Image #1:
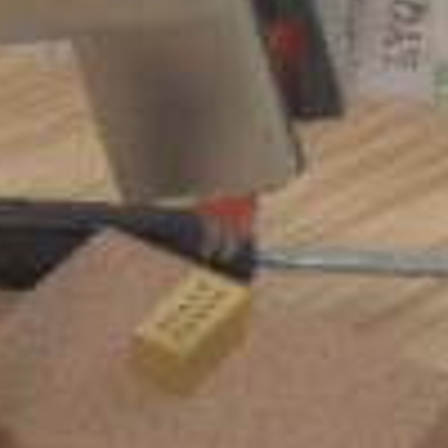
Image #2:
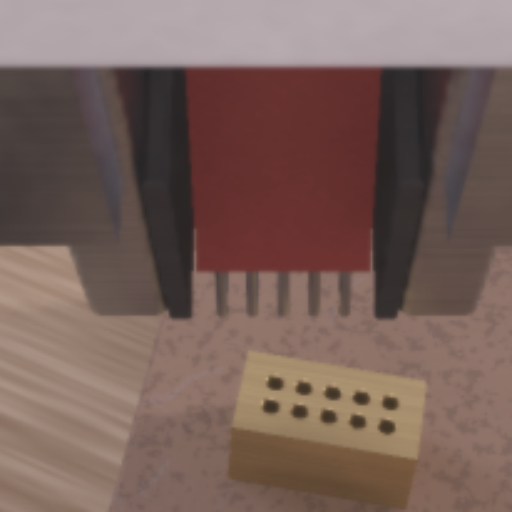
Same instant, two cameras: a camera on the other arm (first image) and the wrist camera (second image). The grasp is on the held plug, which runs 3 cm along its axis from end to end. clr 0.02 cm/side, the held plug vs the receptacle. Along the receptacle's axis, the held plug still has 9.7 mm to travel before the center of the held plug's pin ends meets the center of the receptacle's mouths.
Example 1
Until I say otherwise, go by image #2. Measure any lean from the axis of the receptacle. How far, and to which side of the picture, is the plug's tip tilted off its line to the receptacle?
4° to the right

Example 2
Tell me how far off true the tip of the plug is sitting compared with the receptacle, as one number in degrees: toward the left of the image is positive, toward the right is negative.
-4°

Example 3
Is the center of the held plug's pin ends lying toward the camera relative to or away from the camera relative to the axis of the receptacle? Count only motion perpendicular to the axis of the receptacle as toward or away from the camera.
Away

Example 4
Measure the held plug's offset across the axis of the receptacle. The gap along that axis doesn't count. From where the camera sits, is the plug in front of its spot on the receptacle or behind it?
behind

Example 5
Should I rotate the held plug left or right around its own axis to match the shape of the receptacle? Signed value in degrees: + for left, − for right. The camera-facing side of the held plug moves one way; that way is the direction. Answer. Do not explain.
9

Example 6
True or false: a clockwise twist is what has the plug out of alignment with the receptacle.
False
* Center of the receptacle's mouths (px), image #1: (191, 310)
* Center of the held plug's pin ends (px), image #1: (231, 238)
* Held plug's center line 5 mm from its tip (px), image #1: (234, 206)
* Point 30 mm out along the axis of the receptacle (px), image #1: (199, 123)
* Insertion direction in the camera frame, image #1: [-0.04, 0.88, 0.47]
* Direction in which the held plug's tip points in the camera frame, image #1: [-0.08, 0.91, 0.41]
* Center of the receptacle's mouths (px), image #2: (330, 403)
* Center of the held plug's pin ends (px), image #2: (283, 300)
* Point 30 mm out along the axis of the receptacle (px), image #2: (368, 162)
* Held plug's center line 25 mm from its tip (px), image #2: (283, 78)
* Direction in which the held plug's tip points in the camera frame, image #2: [0.00, 0.71, 0.70]
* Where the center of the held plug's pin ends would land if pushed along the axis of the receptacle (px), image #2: (275, 371)
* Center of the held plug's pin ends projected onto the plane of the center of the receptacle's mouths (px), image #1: (227, 296)

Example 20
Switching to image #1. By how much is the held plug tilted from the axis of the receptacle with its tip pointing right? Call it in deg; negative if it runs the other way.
-2
